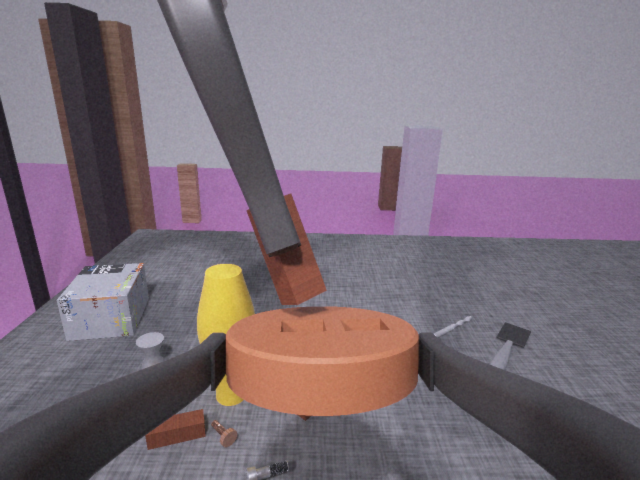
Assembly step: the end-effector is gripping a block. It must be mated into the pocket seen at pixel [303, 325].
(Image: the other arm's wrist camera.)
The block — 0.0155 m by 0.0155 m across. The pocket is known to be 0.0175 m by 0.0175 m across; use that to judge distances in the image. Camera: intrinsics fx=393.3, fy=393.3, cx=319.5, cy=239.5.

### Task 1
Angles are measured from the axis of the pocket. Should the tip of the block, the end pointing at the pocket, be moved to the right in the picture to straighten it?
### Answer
No

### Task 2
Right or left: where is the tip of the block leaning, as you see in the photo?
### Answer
right

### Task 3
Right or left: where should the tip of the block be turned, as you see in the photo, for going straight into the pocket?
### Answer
left

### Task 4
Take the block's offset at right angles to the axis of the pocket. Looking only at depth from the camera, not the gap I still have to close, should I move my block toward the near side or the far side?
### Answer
Toward the near side.

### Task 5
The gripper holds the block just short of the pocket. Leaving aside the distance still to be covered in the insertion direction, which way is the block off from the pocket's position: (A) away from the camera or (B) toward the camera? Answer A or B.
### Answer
A
